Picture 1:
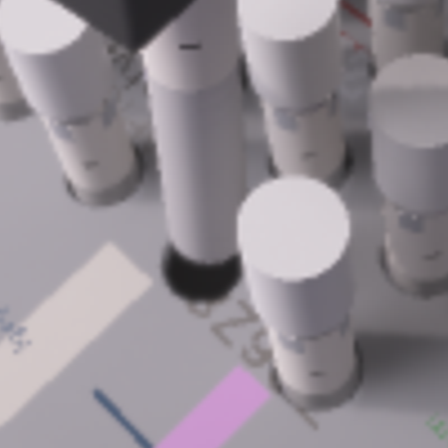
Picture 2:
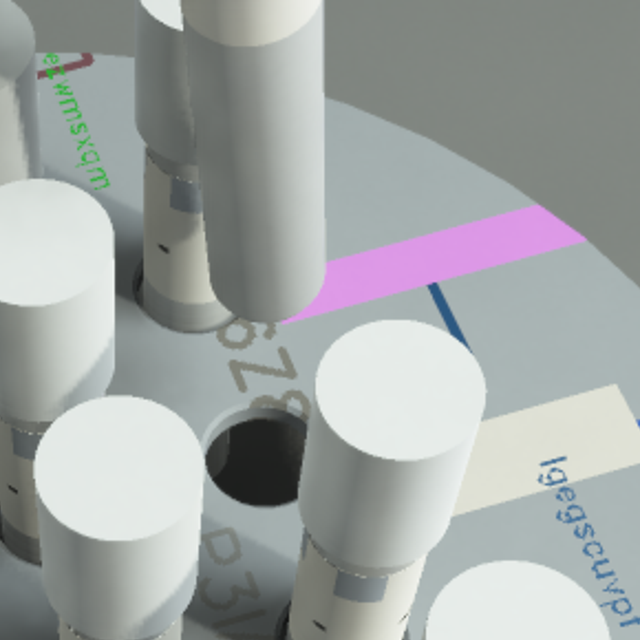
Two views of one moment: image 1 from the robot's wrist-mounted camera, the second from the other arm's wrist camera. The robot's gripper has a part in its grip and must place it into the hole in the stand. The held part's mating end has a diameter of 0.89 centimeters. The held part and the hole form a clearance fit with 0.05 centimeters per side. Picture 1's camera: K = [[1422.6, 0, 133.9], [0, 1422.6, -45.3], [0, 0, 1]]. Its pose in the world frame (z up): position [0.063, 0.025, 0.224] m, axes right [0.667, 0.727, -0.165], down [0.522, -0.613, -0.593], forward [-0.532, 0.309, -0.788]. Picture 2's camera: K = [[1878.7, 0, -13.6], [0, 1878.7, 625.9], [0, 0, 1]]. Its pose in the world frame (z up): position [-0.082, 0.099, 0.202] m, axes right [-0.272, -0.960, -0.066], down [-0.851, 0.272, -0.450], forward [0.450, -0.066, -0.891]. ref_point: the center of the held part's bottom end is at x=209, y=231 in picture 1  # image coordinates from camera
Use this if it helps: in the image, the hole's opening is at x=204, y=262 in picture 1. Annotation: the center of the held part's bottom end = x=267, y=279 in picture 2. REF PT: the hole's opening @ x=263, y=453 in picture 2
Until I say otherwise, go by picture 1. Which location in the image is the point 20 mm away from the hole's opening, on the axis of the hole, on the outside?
x=181, y=186
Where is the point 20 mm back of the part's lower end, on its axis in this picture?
x=198, y=126
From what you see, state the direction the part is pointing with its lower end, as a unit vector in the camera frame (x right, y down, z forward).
[0.10, 0.67, 0.74]
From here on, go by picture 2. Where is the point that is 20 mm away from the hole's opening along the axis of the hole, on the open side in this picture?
x=280, y=313
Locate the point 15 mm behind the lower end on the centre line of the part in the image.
x=260, y=159
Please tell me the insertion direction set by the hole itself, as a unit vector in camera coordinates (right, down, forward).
[0.07, 0.45, 0.89]
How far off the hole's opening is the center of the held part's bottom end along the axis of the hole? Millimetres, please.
17 mm
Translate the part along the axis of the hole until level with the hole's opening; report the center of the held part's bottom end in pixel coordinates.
x=254, y=403
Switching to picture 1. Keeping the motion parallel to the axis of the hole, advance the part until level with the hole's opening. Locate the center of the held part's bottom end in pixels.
x=227, y=295
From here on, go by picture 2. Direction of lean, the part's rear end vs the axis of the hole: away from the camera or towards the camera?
towards
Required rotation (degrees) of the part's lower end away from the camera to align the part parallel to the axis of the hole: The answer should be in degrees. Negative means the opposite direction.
-4
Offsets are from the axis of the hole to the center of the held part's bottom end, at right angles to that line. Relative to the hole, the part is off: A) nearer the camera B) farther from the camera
B
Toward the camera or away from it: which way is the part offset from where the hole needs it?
Away
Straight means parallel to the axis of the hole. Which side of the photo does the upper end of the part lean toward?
The left.
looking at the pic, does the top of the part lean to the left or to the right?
left
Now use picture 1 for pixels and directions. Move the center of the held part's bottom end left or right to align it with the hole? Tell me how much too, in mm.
2 mm left
